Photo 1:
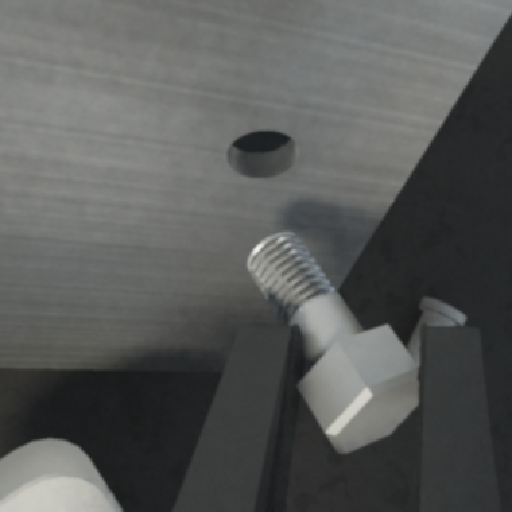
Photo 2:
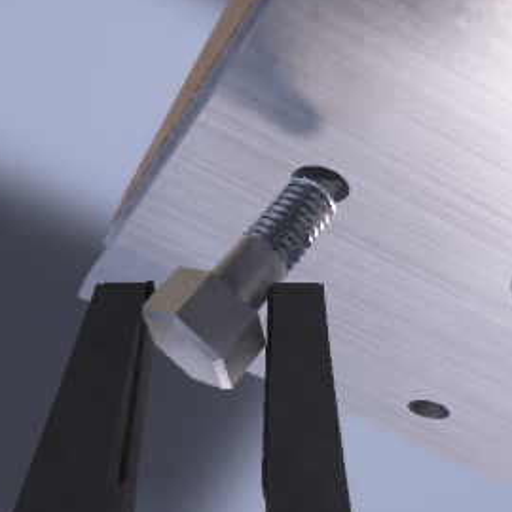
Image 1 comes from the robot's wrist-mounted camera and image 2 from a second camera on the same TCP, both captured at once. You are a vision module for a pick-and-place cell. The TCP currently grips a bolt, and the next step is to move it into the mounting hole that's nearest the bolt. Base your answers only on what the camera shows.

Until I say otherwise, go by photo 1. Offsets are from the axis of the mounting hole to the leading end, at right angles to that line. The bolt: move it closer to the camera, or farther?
Closer
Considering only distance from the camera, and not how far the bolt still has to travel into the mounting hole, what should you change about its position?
Move it closer to the camera
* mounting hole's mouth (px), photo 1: [263, 154]
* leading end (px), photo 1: [273, 252]
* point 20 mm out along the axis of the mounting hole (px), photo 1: [277, 281]
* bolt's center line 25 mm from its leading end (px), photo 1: [370, 399]
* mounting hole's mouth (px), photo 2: [320, 185]
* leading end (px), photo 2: [313, 197]
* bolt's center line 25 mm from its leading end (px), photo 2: [195, 336]
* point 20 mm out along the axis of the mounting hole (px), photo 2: [288, 299]
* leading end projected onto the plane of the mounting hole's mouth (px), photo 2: [327, 147]
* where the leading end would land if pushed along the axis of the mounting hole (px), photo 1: [267, 200]
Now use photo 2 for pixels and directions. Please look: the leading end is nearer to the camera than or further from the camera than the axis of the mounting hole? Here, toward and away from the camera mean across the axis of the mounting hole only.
nearer
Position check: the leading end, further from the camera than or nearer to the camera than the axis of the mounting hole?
nearer
